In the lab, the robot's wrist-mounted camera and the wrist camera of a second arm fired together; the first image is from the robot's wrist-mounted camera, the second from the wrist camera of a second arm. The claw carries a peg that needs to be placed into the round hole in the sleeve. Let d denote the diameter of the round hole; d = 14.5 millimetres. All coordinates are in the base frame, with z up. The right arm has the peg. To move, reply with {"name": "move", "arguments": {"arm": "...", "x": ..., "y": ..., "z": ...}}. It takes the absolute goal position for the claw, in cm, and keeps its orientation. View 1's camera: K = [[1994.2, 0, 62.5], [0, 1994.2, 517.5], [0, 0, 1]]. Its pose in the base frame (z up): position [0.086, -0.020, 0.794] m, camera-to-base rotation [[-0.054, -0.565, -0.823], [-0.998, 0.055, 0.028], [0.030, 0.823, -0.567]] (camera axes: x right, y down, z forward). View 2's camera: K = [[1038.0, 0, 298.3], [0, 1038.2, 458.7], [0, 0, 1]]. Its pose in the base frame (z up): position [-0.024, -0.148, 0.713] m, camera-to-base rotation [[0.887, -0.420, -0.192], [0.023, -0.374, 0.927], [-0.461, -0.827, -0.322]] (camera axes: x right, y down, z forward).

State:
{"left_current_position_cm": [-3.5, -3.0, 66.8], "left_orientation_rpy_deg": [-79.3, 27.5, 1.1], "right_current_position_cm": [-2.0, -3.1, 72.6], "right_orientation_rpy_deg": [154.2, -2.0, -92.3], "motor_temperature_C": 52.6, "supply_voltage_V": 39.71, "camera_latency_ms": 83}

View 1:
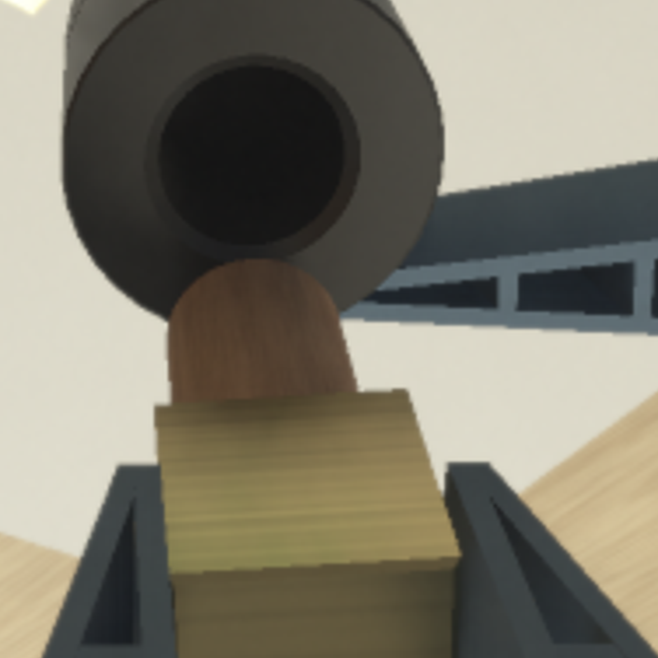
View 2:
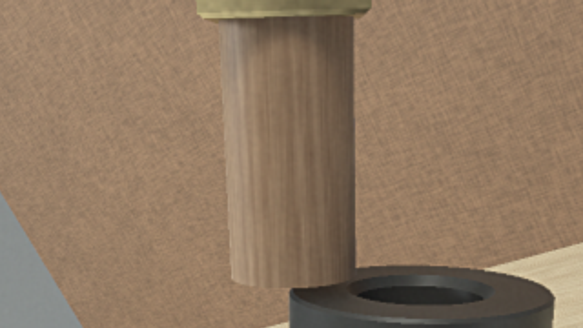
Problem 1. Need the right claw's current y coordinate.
-3.1 cm
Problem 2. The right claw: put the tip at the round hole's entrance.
{"name": "move", "arguments": {"arm": "right", "x": -0.8, "y": -3.1, "z": 71.8}}
